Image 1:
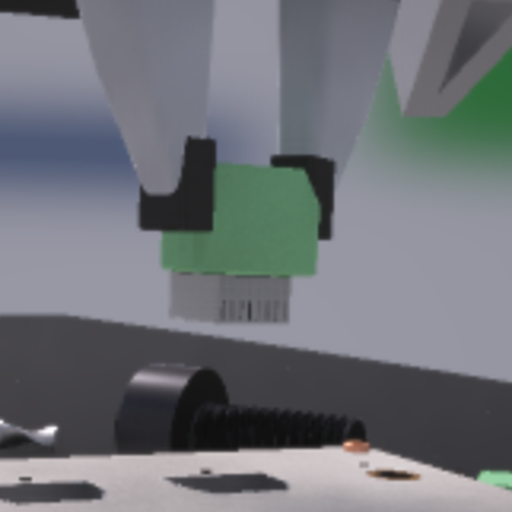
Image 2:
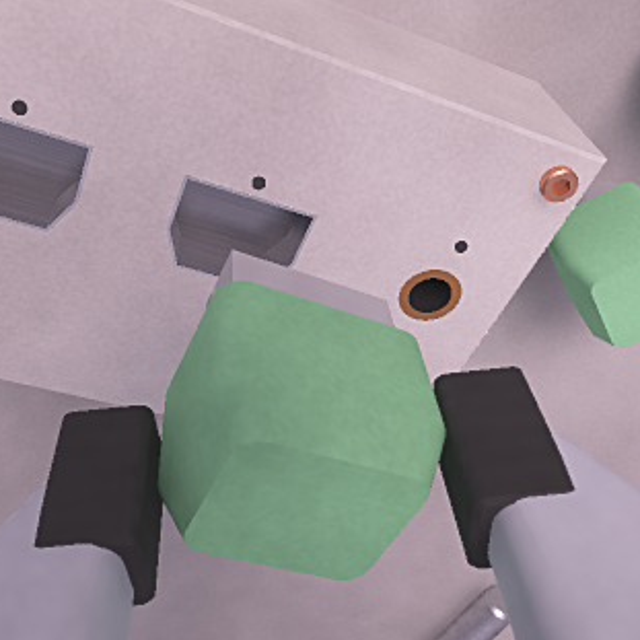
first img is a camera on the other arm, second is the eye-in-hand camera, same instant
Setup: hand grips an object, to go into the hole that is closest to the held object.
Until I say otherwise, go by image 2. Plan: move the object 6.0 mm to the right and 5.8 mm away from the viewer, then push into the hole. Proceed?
Not yet. That move goes the wrong way. Twist the object 3° anticlockwise, as seen from its rear end. Move the object 6.0 mm to the left and 5.8 mm away from the viewer. Then guide it straight in.
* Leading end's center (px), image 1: [235, 321]
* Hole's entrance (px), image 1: [232, 483]
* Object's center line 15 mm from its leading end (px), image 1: [239, 234]
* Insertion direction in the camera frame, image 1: [-0.04, 0.98, 0.17]
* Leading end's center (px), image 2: [285, 321]
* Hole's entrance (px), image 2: [235, 238]
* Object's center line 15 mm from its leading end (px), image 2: [295, 417]
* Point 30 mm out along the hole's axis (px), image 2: [237, 379]
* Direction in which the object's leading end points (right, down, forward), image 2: [-0.07, -0.58, 0.81]
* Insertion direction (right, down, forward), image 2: [-0.07, -0.58, 0.81]
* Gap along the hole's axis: 27.0 mm
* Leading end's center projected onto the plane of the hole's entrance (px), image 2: [273, 203]
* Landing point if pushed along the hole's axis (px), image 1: [228, 474]
